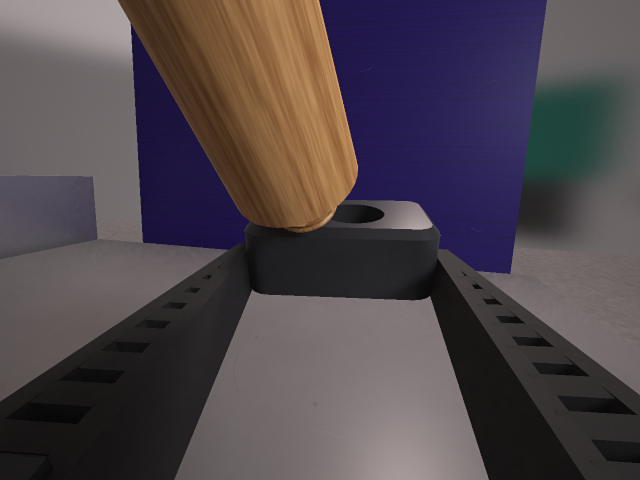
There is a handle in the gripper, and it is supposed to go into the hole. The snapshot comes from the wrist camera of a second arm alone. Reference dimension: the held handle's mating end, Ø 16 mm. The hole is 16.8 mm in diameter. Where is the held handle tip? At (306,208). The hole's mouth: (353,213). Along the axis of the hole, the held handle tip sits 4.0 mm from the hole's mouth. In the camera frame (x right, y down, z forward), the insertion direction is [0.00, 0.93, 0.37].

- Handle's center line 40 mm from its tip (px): (239,37)
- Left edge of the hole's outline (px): (323,212)
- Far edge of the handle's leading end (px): (305,188)
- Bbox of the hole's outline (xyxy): [323, 204, 384, 223]
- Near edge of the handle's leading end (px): (308,231)
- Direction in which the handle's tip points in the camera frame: [0.22, 0.61, 0.76]
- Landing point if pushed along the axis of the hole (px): (307,223)

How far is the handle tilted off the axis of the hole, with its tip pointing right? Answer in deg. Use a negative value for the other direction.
12.1

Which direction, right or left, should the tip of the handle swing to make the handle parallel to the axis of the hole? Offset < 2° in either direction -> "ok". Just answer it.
Left

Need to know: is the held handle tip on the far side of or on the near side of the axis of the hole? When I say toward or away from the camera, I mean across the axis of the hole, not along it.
Near side

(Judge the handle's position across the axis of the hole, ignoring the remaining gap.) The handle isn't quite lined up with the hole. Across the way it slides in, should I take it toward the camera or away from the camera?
away

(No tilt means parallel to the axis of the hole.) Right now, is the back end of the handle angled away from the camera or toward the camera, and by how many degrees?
Toward the camera, 30.1 degrees
